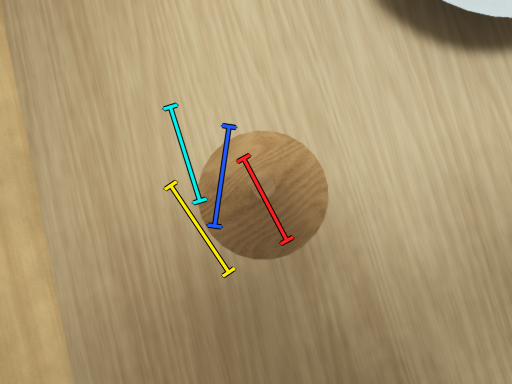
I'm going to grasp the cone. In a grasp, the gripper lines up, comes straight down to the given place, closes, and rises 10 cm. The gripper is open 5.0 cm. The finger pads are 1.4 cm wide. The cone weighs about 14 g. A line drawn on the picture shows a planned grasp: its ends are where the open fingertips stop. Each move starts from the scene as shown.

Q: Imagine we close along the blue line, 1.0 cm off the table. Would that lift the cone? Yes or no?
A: No

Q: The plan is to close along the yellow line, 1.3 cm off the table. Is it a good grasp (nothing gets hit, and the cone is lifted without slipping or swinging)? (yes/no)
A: no
